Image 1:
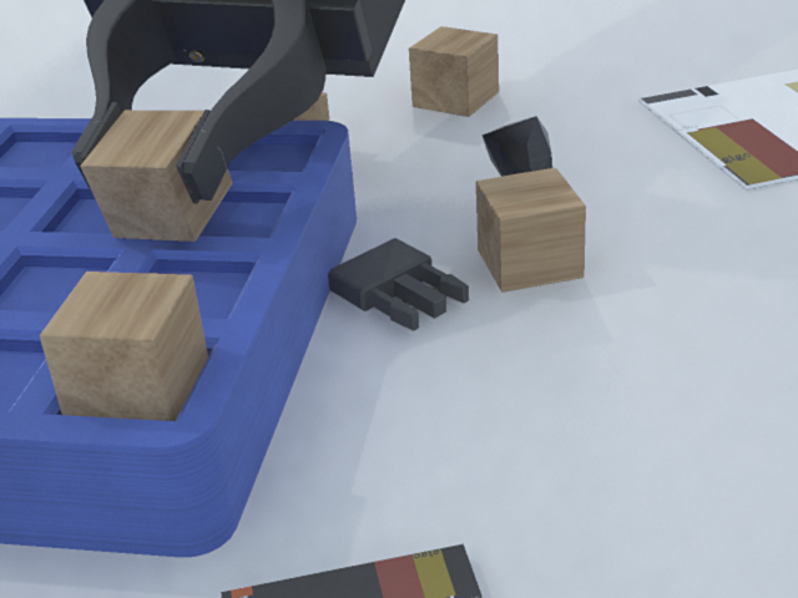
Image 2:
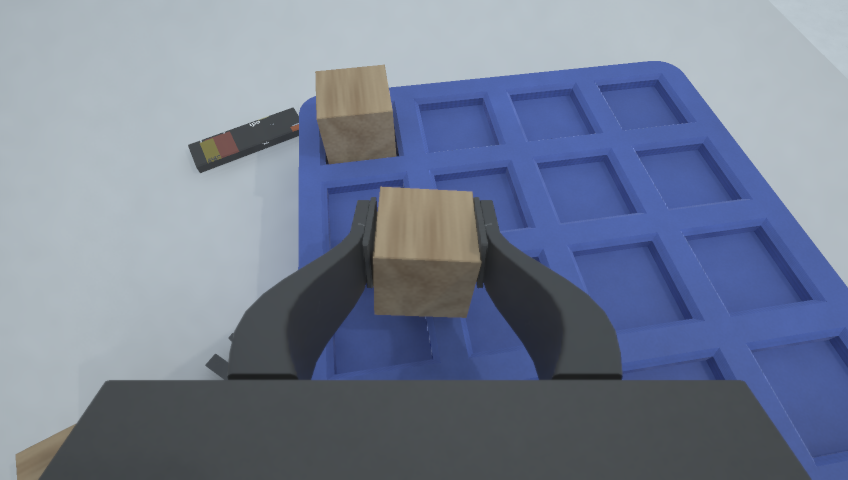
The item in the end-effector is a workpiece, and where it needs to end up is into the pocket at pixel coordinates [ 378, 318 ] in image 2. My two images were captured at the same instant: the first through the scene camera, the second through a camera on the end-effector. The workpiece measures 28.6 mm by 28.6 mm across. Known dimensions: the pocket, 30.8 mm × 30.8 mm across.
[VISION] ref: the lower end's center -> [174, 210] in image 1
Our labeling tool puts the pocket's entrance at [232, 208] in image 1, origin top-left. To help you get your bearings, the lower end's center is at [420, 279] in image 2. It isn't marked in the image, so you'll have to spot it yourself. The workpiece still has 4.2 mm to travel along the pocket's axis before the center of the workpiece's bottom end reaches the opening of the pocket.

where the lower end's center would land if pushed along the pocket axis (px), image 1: [176, 222]
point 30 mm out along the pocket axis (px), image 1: [217, 121]
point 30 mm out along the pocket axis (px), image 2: [368, 275]
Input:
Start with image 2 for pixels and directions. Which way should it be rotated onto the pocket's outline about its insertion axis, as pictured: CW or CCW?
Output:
CCW
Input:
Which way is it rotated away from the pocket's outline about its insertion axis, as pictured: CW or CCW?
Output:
CW
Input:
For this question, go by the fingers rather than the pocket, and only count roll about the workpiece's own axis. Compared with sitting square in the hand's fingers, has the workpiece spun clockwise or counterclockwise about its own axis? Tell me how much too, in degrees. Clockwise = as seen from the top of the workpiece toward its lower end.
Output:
0°
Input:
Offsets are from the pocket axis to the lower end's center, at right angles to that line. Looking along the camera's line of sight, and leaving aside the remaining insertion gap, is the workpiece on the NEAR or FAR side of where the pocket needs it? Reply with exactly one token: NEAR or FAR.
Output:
FAR
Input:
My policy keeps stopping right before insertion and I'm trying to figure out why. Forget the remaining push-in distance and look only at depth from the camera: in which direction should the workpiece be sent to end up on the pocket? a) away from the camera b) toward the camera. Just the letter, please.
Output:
b
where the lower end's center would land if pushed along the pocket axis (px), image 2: [420, 285]
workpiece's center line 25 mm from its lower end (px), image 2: [426, 227]
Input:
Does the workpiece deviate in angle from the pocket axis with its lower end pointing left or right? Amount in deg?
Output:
left, 6°
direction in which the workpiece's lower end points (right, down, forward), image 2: [-0.08, 0.68, 0.73]
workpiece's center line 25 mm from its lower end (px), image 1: [147, 144]
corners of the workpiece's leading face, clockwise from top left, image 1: [154, 181], [233, 183], [195, 242], [113, 238]
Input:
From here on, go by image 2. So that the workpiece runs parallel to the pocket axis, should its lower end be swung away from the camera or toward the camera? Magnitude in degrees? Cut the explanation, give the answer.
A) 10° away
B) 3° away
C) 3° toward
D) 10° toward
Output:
A
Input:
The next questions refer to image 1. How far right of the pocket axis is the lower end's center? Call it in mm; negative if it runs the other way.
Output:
-17.7
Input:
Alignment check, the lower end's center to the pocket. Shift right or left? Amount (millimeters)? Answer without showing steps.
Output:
right, 17.7 mm
